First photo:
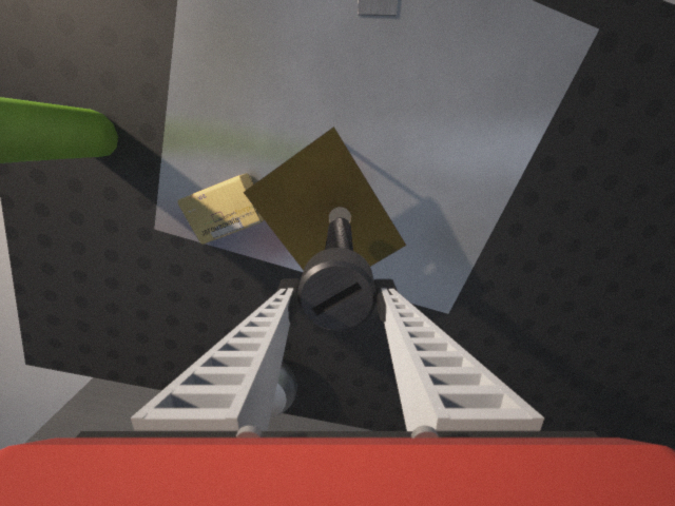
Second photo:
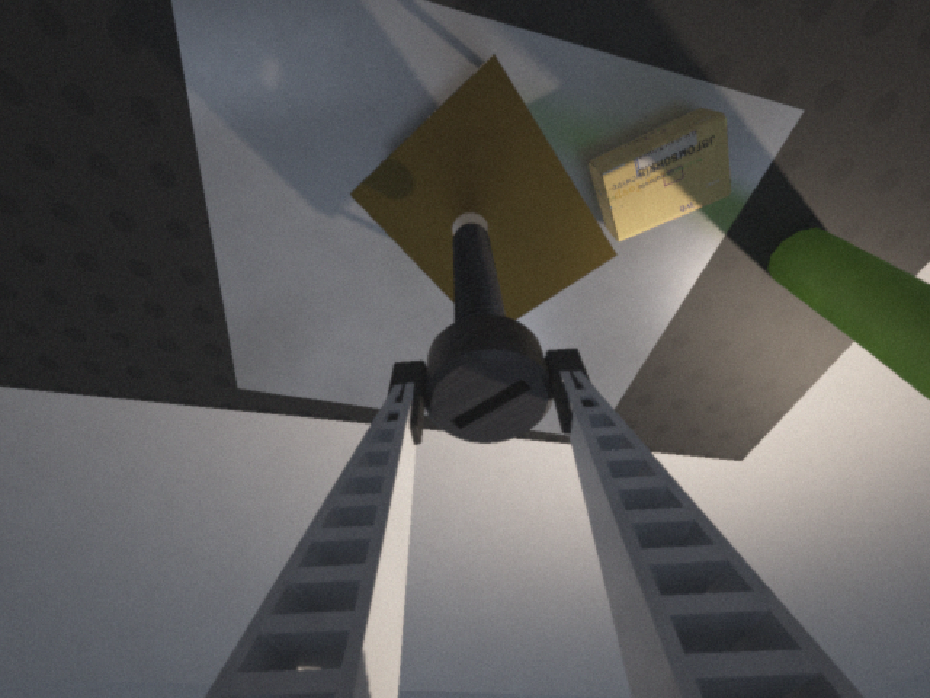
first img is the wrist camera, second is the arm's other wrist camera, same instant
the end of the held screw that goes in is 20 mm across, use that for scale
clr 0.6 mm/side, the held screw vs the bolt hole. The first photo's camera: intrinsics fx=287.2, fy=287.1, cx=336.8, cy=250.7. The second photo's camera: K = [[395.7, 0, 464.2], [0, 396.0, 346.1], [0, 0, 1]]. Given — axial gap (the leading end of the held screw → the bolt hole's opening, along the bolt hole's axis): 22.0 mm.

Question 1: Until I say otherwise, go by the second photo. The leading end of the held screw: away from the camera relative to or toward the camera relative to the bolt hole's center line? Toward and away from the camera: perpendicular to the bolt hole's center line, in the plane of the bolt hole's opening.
toward

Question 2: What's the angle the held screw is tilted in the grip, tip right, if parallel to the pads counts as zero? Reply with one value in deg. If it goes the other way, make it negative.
-1

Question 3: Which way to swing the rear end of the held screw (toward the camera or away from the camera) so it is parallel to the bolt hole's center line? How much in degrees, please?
0°

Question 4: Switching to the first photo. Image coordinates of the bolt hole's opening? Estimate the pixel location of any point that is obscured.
(340, 218)

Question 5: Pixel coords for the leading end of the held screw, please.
(340, 227)

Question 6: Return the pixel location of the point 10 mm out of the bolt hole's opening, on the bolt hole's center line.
(340, 220)

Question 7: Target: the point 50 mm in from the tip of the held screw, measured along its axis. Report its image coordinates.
(339, 247)

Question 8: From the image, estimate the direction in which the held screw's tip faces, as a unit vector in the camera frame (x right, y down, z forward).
[0.02, -0.35, 0.94]

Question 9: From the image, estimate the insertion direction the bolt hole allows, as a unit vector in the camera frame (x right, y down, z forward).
[0.00, -0.35, 0.94]

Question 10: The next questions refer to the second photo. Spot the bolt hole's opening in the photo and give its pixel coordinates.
(470, 230)

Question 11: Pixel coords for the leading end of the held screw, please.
(471, 240)

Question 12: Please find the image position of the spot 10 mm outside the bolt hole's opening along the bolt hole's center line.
(470, 237)

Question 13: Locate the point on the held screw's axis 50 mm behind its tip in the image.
(476, 284)

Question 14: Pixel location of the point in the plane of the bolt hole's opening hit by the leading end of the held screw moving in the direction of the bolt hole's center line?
(470, 225)

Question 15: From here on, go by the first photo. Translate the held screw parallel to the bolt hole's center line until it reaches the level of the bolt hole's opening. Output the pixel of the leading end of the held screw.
(339, 221)

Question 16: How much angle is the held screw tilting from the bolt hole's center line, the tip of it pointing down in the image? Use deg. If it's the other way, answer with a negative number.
0
